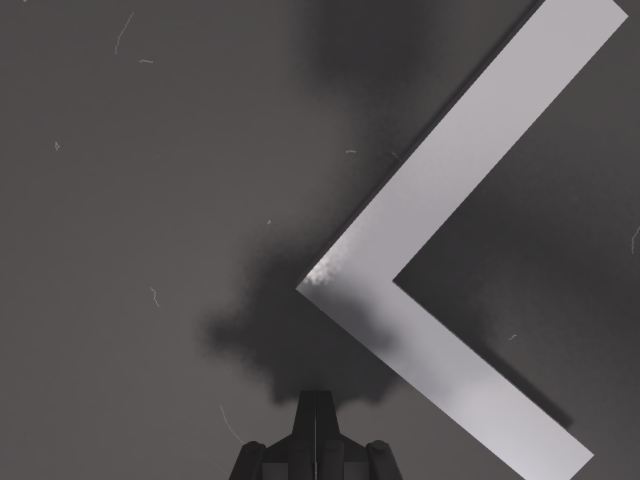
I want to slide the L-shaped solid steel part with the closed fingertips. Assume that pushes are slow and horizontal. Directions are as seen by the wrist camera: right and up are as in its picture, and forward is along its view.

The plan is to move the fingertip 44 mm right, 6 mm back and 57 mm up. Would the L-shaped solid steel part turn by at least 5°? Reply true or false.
false

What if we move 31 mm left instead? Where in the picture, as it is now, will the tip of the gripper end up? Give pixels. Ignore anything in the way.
[243, 410]

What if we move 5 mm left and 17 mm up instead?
[304, 370]

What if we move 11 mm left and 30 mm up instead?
[289, 339]
